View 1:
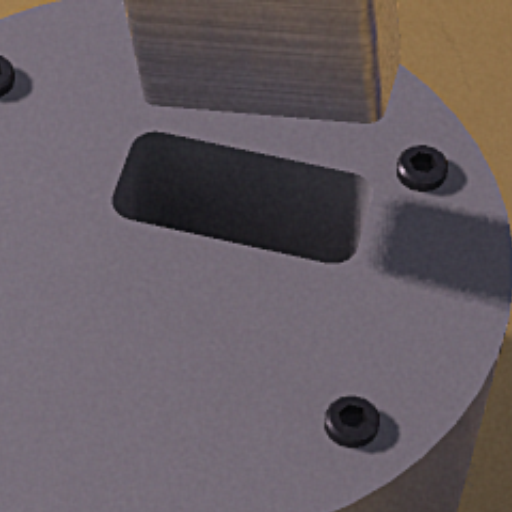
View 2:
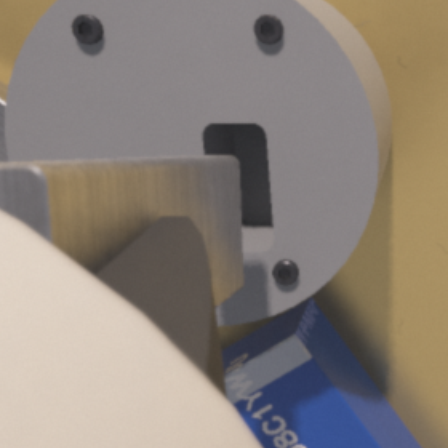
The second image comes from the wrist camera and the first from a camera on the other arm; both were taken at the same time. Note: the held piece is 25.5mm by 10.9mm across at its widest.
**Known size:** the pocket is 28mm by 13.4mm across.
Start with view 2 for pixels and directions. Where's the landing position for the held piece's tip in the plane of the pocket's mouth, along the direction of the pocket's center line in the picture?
(240, 199)
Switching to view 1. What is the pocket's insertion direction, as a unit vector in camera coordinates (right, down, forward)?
[0.00, 0.48, 0.88]
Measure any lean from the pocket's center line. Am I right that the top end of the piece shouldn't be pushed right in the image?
No
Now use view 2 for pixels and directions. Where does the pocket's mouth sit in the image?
(239, 189)
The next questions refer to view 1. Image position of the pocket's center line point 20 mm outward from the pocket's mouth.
(251, 67)
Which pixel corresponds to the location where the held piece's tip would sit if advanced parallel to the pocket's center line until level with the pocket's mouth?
(261, 200)
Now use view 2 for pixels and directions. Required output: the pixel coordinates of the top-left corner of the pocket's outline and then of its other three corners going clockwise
(200, 122), (265, 122), (275, 251), (214, 251)
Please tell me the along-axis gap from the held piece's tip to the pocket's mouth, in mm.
19 mm
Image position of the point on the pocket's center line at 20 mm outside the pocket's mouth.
(209, 214)
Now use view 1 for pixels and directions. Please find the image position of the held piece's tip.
(271, 79)
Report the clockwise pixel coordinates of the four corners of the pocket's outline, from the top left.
(138, 126), (377, 178), (351, 268), (105, 214)
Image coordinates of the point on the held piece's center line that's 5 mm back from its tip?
(266, 42)
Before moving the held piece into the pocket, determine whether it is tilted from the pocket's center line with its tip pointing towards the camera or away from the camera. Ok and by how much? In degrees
towards, 2°
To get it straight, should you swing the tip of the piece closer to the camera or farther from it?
farther
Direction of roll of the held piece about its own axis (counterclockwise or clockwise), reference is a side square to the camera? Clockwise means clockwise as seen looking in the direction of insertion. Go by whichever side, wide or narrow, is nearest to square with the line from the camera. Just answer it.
clockwise
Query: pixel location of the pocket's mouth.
(242, 196)
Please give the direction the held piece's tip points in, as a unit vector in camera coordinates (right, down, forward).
[0.16, 0.52, 0.84]
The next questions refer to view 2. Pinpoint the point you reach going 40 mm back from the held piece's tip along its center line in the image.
(115, 259)
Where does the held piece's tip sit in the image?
(213, 224)
